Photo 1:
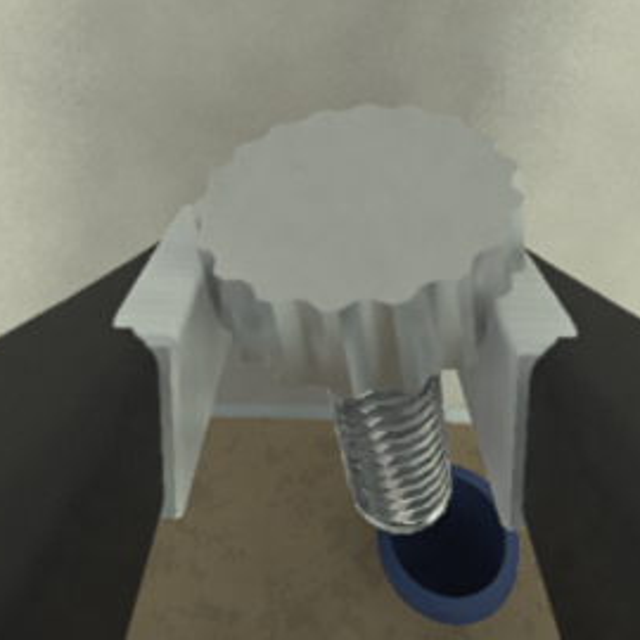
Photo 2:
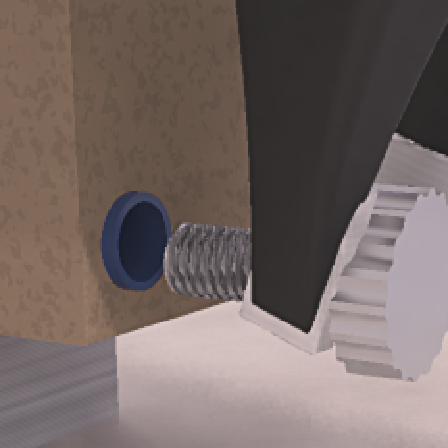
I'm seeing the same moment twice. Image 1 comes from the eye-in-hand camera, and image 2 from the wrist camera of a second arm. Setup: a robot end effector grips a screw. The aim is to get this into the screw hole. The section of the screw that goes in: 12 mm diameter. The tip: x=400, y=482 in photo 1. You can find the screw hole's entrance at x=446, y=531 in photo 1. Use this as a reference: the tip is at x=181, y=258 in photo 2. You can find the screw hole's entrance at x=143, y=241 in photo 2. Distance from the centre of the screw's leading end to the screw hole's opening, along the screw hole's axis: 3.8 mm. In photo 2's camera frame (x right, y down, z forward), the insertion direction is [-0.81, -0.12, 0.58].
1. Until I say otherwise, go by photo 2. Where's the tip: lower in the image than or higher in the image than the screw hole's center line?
lower

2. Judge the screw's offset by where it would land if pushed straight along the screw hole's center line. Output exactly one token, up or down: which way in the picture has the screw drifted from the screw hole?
down

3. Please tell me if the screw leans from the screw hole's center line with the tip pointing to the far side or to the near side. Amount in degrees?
6° to the near side

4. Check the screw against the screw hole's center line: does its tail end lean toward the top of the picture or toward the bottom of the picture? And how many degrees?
2° down

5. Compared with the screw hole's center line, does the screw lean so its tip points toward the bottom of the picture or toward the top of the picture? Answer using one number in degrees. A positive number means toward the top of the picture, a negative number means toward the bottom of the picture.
2

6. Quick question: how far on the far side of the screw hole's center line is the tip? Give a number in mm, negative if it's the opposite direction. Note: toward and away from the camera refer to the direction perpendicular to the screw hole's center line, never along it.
5.6

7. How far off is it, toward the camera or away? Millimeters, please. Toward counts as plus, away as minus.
-5.6 mm
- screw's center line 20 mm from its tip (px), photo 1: x=380, y=359
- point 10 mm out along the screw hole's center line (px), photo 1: x=449, y=480
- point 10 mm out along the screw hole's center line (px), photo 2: x=194, y=245
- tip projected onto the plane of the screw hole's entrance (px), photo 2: x=162, y=256
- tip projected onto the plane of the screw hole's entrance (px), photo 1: x=400, y=500

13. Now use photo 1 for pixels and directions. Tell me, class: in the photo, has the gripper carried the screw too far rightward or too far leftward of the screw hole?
It has carried it too far leftward.

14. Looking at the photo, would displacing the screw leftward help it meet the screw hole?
No
